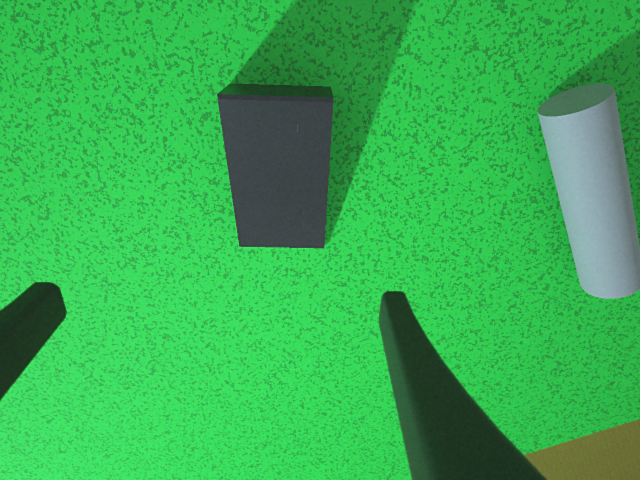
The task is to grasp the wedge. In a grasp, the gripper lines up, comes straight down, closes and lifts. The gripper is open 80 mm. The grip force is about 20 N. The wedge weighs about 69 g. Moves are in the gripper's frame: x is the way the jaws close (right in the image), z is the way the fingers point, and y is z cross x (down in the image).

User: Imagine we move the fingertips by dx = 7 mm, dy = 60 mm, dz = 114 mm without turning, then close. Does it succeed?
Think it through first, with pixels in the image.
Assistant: Open fingertips: (209, 266) and (353, 270)
Their height above the table: 17 mm
Way in: clear.
Between the pads: nothing. They close 14 mm short of it.
Answer: No

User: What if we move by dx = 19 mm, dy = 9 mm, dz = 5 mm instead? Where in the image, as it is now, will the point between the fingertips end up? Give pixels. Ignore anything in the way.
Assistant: (298, 322)

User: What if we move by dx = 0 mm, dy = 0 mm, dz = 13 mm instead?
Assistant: (232, 275)

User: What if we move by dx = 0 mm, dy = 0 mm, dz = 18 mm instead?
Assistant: (235, 266)
